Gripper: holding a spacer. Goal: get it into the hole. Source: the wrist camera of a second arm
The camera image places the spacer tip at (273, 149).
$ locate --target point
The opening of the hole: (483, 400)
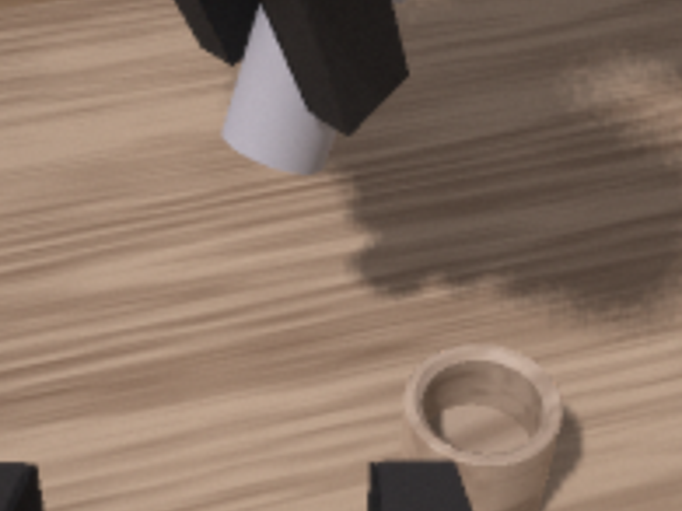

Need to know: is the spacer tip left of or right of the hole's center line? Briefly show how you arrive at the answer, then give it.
Lower end at (273, 149), hole at (483, 400)
Gap along the axis ≈ 29.0 mm
Pushed straight in, it lands at (282, 281)
Its miss has a component of 205.0 px left
Scale that way ≈ 5.78 px/mm
Offset = 205.0 / 5.78 = 35.5 mm
Answer: left

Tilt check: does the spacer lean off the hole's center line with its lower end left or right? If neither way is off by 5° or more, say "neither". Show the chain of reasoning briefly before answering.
Lower end at (273, 149)
10 mm back along its center line: (292, 89)
If it were straight, that would be at (269, 94)
The difference has a component of 21.2 px right
At about 6.49 px/mm, that's 21.2 / 6.49 = 3.3 mm
Its top leans asin(3.3 / 10) = 19° that way, so its lower end points left
Answer: left

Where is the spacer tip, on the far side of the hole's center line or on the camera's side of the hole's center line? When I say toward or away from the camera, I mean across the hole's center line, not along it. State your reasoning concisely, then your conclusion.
Lower end at (273, 149), hole at (483, 400)
Gap along the axis ≈ 29.0 mm
Pushed straight in, it lands at (282, 281)
Its miss has a component of 111.9 px away from the camera
Scale that way ≈ 4.22 px/mm
Offset = 111.9 / 4.22 = 26.5 mm
Answer: far side

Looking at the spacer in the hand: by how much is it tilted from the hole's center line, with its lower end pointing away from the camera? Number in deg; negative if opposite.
-19
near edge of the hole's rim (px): (486, 449)
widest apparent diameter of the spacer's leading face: 108 px
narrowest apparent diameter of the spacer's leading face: 34 px
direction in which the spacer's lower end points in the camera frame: [-0.34, 0.80, 0.50]
